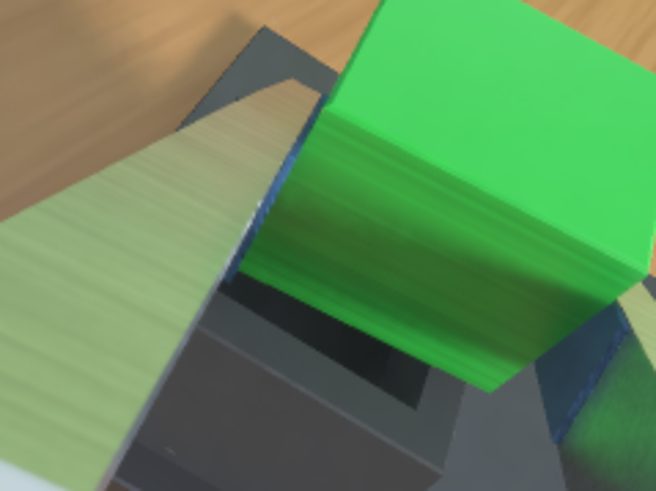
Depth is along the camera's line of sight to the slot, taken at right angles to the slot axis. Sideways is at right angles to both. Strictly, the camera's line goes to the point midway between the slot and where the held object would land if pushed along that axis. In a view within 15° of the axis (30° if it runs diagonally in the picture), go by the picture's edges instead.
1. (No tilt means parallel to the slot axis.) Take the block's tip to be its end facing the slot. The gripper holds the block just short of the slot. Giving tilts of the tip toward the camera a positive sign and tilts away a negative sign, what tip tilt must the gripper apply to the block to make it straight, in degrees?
+14.9°
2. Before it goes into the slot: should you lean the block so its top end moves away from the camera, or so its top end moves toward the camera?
away
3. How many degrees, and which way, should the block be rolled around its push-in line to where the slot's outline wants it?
3.2° clockwise.
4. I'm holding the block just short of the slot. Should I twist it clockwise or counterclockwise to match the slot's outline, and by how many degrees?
Clockwise, 3.2 degrees.
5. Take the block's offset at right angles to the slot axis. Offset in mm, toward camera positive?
-3.1 mm
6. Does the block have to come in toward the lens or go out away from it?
in
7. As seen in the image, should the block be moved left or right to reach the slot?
Left
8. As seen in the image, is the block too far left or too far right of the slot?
Too far right
